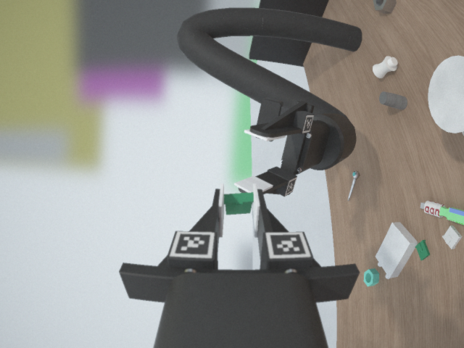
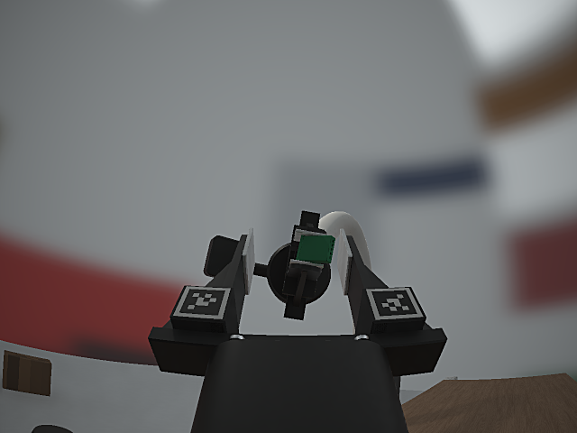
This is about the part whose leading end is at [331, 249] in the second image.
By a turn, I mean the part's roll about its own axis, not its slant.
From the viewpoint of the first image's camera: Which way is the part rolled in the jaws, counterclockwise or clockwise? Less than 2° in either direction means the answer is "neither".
Counterclockwise
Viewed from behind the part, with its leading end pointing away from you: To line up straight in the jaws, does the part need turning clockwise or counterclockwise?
Clockwise
